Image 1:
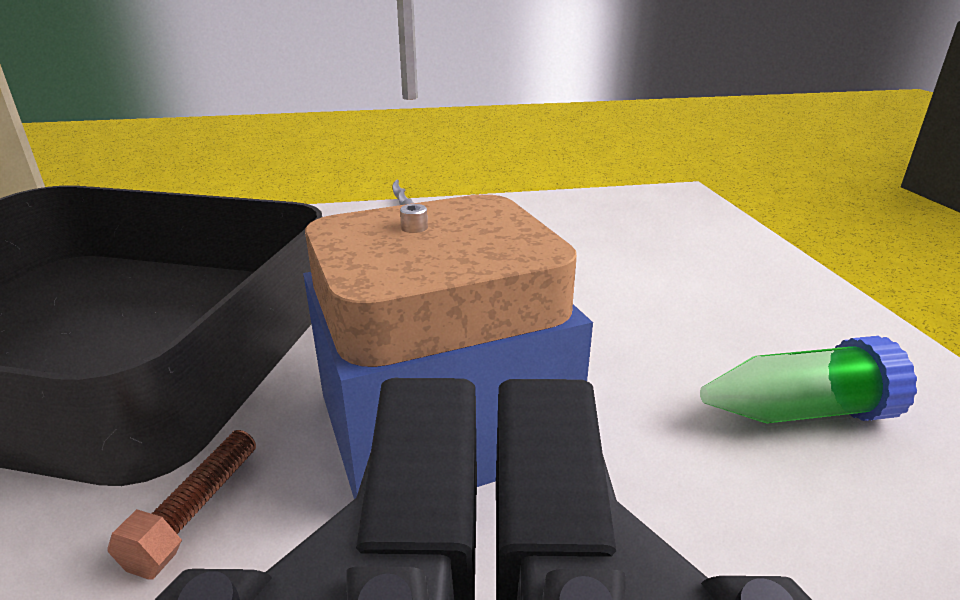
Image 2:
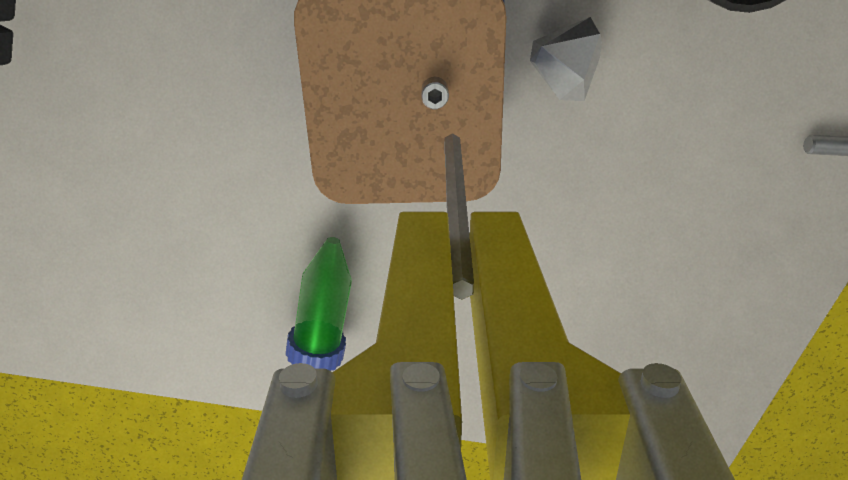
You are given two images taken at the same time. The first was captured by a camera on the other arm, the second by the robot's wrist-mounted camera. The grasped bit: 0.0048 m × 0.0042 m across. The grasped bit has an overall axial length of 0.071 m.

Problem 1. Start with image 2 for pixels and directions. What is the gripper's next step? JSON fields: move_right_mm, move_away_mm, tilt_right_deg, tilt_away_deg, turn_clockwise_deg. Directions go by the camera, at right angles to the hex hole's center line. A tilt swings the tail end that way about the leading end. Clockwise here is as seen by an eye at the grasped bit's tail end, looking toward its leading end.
{"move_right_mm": -3.9, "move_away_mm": -2.5, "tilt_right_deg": 1, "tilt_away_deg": 0, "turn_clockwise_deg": -1}
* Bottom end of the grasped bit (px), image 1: (410, 98)
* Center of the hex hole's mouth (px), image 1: (413, 208)
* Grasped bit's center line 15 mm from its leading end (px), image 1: (407, 44)
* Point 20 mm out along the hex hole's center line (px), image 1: (409, 145)
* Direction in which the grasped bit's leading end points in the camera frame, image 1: [0.00, 0.87, 0.50]
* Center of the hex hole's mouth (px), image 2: (435, 96)
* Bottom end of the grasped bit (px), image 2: (452, 141)
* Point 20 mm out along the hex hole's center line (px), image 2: (436, 117)
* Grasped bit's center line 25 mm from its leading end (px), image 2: (454, 180)
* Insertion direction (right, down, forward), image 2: [0.00, -0.50, 0.87]
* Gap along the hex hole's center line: 33.0 mm
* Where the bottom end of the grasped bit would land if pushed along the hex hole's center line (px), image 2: (448, 103)
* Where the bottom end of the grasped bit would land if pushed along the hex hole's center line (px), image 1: (416, 202)
